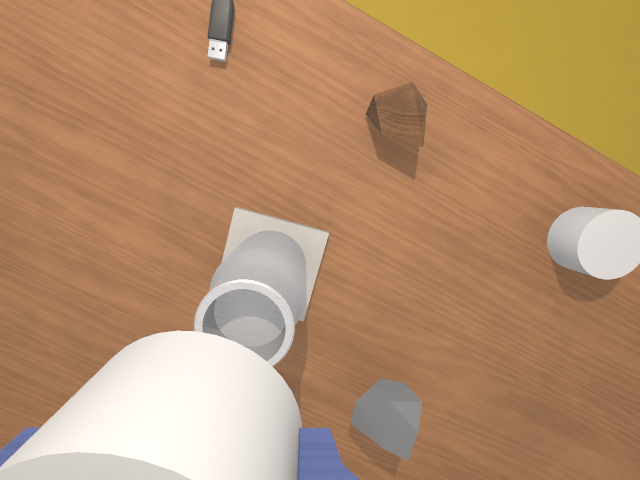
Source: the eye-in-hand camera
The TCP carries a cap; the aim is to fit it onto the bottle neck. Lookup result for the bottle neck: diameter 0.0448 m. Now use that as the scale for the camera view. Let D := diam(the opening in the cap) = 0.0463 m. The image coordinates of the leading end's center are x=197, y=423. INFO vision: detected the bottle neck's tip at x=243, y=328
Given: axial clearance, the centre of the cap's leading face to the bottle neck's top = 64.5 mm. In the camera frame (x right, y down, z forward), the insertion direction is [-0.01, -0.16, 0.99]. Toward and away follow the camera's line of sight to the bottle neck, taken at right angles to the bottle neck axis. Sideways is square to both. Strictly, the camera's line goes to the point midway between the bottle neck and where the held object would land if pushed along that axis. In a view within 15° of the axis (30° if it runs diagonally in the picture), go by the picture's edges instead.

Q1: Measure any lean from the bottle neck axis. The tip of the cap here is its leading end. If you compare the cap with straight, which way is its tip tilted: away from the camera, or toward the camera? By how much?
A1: Toward the camera, 7 degrees
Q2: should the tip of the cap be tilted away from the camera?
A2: yes
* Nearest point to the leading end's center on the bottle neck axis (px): x=193, y=448
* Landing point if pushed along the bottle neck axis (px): x=246, y=314
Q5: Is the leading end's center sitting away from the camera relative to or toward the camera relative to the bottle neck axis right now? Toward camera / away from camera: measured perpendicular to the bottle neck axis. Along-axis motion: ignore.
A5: Toward
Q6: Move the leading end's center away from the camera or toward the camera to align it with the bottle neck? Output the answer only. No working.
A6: Away
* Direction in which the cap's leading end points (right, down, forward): [0.06, -0.26, 0.96]
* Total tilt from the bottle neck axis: 7°
